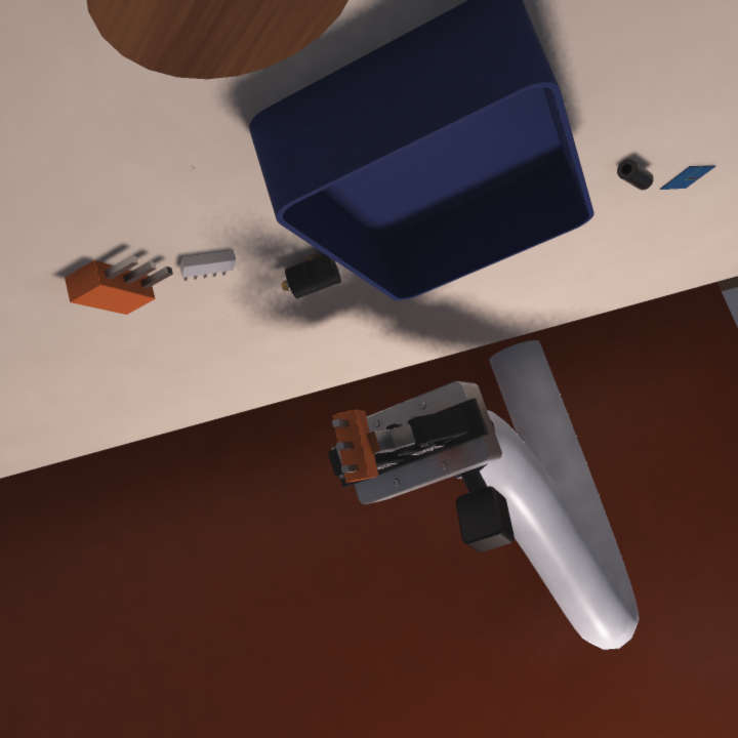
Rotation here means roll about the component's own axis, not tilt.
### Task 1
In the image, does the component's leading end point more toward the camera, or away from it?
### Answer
toward

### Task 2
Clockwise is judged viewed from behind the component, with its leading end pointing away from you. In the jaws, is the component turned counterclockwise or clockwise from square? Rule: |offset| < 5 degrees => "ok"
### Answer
counterclockwise
